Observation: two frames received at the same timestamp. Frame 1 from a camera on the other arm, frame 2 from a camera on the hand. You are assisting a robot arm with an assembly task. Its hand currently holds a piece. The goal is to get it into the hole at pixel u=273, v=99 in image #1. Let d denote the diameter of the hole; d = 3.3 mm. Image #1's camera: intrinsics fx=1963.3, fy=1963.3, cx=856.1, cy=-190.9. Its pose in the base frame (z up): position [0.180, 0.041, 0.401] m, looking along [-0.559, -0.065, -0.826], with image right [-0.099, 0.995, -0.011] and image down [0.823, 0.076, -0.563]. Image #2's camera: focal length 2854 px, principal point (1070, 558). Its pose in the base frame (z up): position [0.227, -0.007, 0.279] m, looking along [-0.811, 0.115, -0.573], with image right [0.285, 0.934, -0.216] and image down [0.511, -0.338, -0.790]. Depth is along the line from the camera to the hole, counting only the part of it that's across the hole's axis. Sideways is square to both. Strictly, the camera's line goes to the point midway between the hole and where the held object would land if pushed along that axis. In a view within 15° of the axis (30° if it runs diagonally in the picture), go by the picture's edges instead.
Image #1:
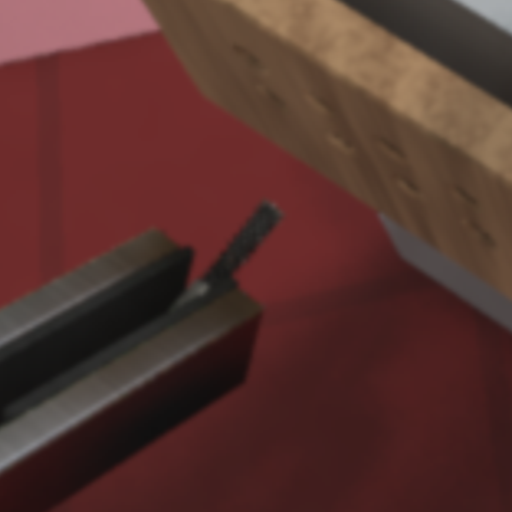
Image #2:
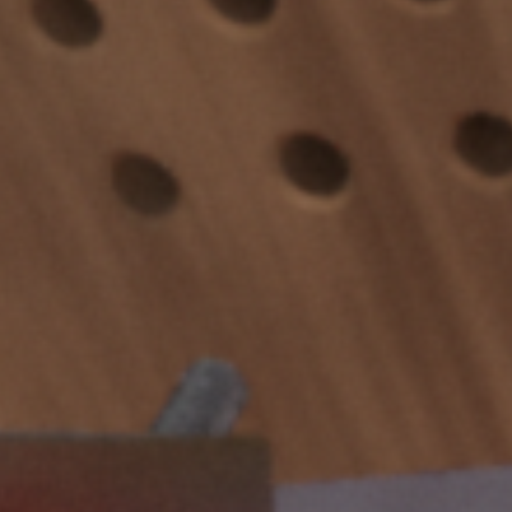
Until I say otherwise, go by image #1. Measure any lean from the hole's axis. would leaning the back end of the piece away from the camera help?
no
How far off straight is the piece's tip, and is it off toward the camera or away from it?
4°, toward the camera
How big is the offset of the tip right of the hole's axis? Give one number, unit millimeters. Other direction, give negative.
6.9
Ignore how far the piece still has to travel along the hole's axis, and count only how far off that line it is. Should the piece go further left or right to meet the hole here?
left
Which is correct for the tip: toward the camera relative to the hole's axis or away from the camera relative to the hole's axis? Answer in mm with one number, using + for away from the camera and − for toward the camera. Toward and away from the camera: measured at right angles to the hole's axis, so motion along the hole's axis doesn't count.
3.2
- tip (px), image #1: (274, 207)
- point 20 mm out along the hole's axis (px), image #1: (126, 265)
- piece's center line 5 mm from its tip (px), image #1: (239, 249)
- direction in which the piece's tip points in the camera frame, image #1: [0.55, -0.73, 0.40]
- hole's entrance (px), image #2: (140, 191)
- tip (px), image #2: (218, 383)
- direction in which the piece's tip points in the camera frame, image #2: [0.17, -0.66, 0.73]
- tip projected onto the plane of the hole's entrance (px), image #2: (282, 295)
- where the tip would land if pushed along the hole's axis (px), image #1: (324, 149)
